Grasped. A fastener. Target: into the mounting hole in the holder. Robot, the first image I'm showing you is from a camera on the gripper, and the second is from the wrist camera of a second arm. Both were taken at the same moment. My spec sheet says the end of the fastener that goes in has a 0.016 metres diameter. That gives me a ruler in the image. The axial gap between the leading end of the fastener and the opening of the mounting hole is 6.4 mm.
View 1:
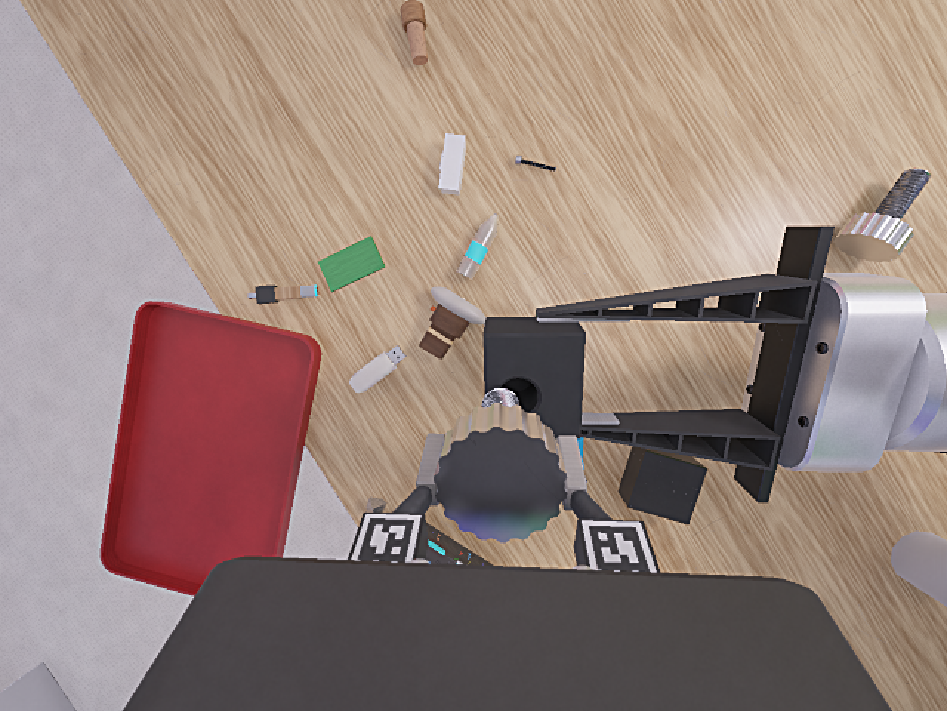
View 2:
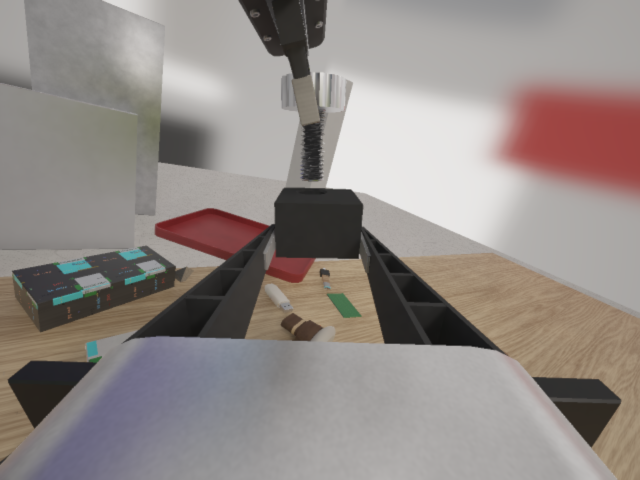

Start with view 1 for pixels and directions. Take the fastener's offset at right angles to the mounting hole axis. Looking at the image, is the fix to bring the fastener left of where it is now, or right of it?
The fix is to bring it right.
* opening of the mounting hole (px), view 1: [518, 398]
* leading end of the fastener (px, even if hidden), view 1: [500, 404]
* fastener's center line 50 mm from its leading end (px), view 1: [500, 471]
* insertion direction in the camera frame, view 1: [0.07, -0.29, 0.95]
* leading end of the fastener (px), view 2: [311, 179]
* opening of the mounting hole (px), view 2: [311, 191]
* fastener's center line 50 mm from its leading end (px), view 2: [313, 95]
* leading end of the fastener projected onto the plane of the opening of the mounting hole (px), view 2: [311, 189]
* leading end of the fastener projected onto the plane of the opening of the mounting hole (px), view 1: [500, 398]
